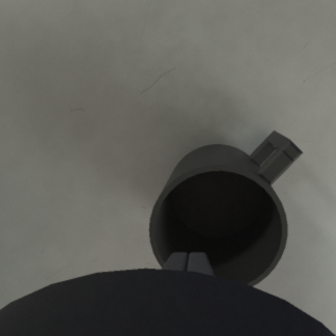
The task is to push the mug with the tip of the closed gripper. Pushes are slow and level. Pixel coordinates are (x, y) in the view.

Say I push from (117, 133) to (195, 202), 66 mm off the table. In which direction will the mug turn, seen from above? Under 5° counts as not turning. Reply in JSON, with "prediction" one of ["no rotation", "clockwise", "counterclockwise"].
{"prediction": "counterclockwise"}
